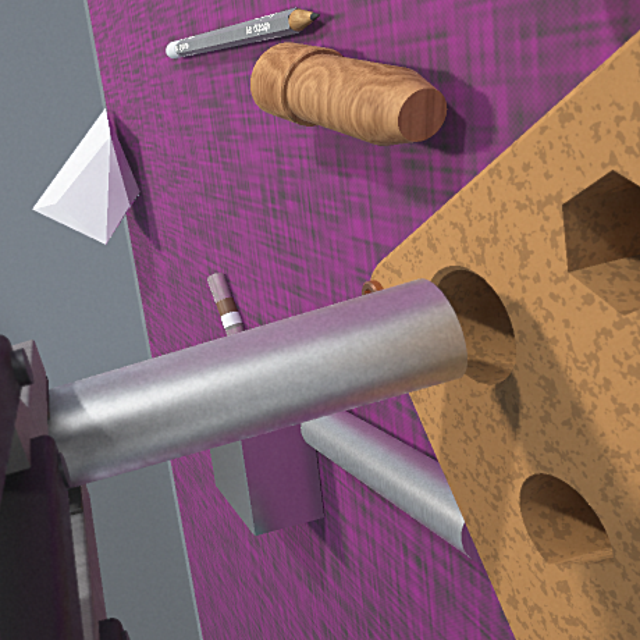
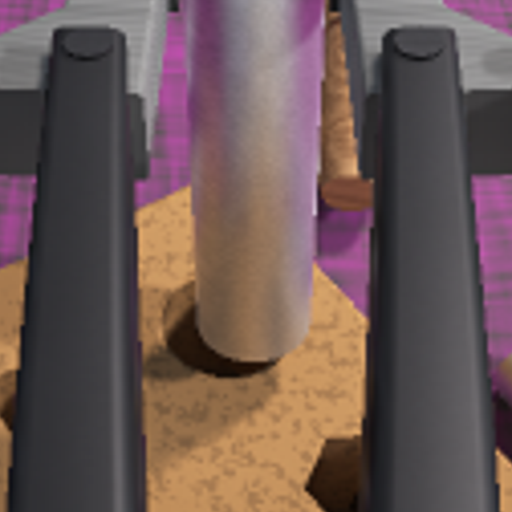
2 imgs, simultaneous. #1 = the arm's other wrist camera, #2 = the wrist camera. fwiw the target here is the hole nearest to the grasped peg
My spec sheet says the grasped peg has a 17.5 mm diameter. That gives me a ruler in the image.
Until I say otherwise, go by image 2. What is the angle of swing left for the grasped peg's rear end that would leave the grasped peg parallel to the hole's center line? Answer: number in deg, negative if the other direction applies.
-8
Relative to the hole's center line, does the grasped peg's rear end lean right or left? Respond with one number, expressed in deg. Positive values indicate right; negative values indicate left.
-8
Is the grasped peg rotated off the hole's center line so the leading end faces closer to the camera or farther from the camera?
closer
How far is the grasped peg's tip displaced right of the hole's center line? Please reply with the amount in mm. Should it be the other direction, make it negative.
4.3
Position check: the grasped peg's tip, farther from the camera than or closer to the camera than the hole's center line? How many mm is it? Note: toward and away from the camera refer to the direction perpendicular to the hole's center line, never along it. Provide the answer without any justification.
closer, 3.7 mm
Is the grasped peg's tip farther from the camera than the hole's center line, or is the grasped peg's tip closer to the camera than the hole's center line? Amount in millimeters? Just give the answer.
closer, 3.7 mm
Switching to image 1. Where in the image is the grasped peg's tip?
x=437, y=328
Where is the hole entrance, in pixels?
x=466, y=328
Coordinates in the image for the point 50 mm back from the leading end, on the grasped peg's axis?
x=149, y=412
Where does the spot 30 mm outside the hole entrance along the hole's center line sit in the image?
x=305, y=369
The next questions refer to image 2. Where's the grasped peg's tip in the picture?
x=253, y=319
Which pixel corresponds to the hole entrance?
x=225, y=321
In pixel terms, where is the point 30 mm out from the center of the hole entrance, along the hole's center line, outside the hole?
x=246, y=217
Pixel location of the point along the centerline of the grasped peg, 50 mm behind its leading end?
x=254, y=72
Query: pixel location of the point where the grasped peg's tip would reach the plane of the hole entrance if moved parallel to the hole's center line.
x=247, y=345
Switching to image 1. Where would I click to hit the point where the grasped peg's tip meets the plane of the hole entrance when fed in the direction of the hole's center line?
x=484, y=316
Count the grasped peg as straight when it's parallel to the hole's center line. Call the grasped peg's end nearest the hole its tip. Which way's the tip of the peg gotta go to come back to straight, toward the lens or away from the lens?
Away
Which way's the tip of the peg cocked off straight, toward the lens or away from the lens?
Toward
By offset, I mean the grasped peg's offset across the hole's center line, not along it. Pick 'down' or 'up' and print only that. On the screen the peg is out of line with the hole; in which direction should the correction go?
down
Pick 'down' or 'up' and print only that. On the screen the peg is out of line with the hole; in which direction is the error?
up
